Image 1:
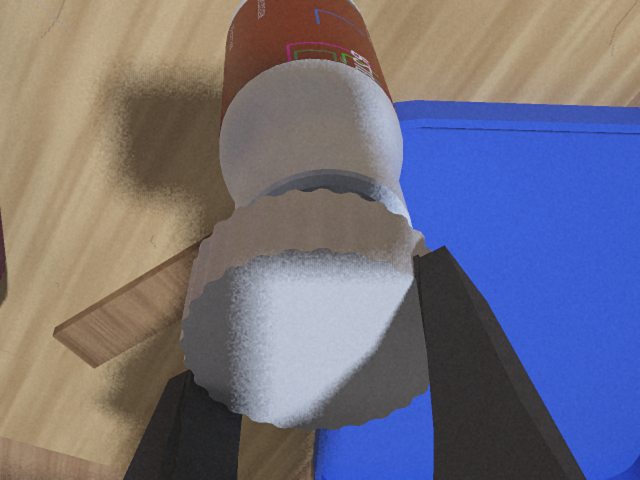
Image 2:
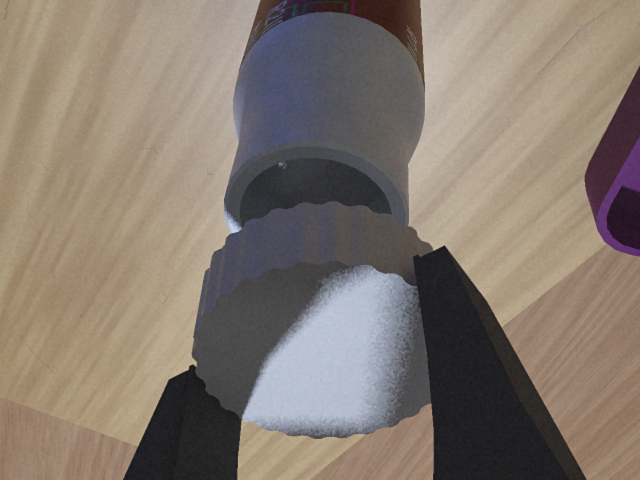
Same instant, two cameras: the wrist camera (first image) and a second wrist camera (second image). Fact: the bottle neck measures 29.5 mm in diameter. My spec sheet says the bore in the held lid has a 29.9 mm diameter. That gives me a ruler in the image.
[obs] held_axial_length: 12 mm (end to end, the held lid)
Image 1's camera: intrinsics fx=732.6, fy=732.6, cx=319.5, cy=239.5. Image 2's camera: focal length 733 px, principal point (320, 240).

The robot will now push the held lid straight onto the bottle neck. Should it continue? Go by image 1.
Not yet. Tilt the held lid's back end 4.6° right and 2.8° towards the camera, pivoting on its leading end. Move the held lid 2.1 mm right and 3.5 mm away from the camera. Then slide it straight on.
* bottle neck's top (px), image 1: (324, 248)
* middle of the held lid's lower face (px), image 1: (315, 288)
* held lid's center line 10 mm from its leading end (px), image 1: (314, 339)
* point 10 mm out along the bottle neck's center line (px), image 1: (329, 288)
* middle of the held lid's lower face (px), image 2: (324, 298)
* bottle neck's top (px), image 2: (315, 219)
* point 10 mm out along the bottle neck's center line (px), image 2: (310, 264)
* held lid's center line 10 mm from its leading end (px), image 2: (325, 349)
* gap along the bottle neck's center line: 13.8 mm
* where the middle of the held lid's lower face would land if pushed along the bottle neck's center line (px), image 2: (330, 235)
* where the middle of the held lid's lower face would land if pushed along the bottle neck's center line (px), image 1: (309, 232)
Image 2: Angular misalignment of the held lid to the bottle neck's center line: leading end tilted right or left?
left
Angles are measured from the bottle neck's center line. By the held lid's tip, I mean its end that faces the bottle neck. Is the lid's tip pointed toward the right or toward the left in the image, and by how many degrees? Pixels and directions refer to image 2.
Toward the left, 4.1°
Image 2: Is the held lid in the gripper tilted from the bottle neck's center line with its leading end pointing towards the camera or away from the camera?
away
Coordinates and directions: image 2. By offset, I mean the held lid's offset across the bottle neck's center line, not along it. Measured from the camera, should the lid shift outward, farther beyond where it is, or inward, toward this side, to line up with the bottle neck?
Inward
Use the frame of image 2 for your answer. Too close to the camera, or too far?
Too far.
